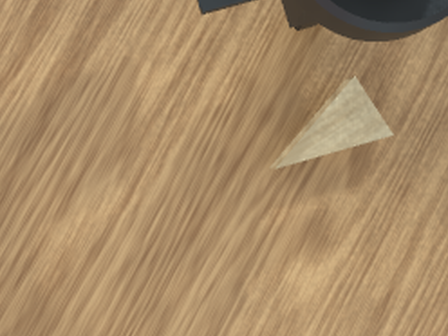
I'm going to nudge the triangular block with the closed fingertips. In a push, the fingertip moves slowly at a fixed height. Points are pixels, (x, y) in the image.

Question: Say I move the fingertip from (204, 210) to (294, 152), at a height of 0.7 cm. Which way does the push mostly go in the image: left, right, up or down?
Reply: right

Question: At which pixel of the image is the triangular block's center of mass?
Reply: (335, 127)

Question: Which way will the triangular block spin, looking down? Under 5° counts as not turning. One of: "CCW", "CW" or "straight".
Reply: straight
